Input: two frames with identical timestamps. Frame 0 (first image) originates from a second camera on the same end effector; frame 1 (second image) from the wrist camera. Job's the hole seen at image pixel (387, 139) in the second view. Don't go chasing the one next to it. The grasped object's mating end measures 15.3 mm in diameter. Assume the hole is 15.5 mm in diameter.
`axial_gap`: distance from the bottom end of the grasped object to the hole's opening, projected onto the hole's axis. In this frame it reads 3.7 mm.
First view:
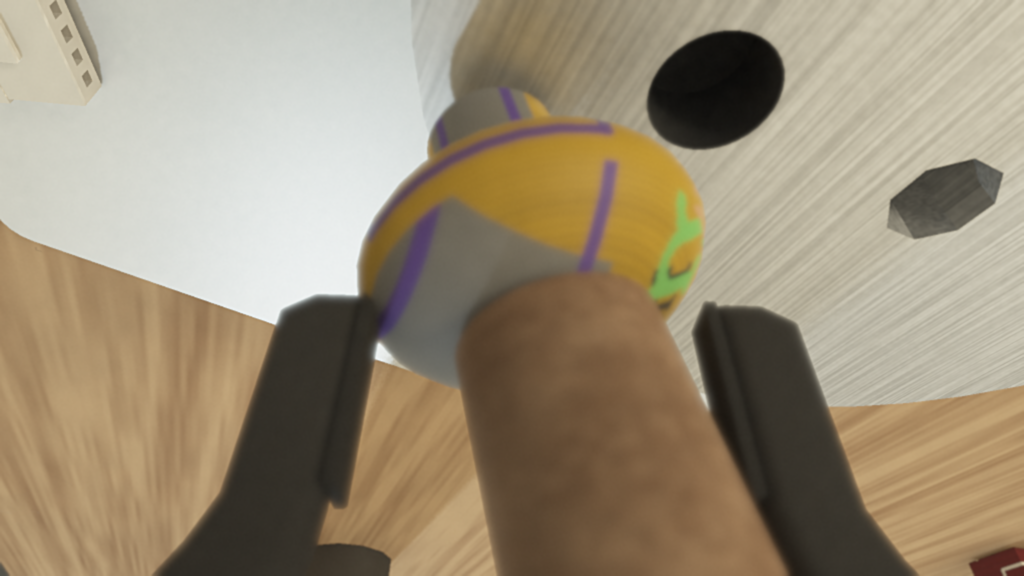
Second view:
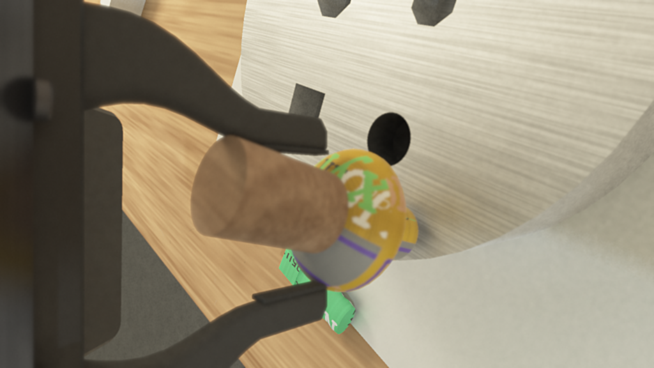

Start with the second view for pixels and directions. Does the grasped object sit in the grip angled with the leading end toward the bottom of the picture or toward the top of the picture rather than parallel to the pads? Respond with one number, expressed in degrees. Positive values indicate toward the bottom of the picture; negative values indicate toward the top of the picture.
13.4

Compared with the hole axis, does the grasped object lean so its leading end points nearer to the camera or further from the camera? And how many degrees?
further, 0.2°

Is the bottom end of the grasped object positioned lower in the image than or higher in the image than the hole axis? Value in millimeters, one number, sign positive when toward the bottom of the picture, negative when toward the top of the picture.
25.8

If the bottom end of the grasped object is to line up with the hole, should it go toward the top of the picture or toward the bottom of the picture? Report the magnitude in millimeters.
up, 25.8 mm

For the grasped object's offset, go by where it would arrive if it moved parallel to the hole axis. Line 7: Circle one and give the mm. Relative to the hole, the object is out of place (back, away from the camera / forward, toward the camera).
Forward, toward the camera, 5.3 mm

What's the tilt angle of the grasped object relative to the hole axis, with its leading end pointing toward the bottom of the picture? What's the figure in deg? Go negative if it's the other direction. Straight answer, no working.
13.4

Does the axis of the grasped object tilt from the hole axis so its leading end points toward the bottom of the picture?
yes
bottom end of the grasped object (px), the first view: [490, 142]
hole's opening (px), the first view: [714, 94]
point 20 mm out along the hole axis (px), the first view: [756, 209]
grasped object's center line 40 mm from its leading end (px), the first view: [592, 449]
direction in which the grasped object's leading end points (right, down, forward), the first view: [-0.21, -0.75, 0.63]
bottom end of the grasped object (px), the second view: [394, 232]
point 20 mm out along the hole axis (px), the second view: [339, 132]
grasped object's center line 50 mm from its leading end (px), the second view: [239, 190]
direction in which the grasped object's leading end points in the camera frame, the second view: [0.70, 0.23, 0.68]
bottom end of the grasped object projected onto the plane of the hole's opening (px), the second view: [402, 231]
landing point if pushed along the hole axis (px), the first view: [491, 124]
